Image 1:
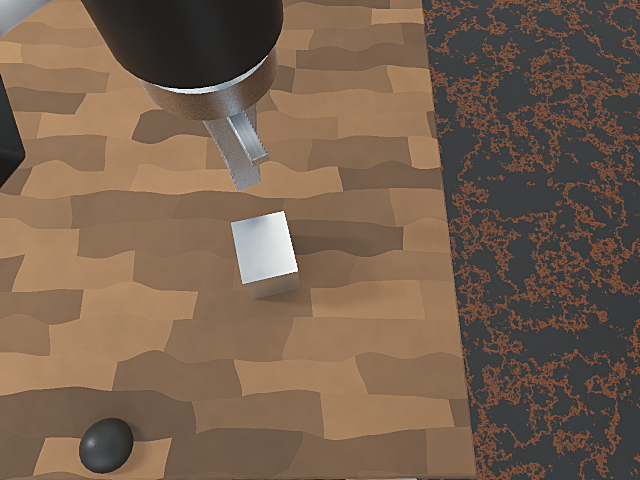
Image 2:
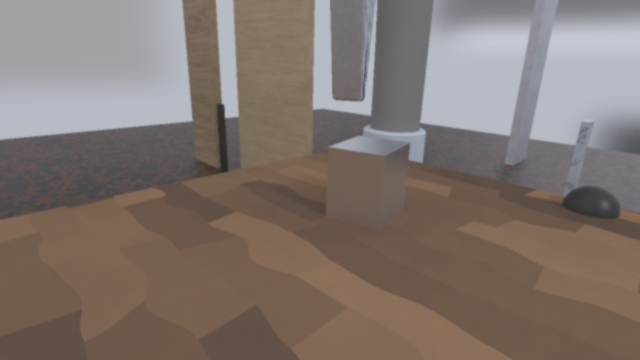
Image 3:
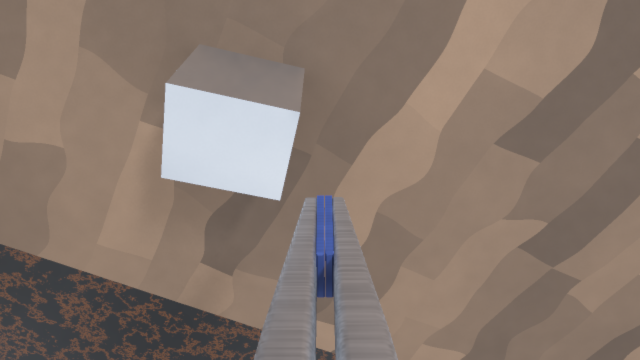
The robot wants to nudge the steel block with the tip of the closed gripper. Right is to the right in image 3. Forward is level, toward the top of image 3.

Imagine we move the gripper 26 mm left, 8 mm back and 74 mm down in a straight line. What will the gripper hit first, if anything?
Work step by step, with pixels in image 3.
Path of the gripper's tip: [324, 215] to [271, 138]
Height above the table: 87 mm to 14 mm
After 37 mm, a finger hits the steel block at [289, 154].
Answer: The steel block
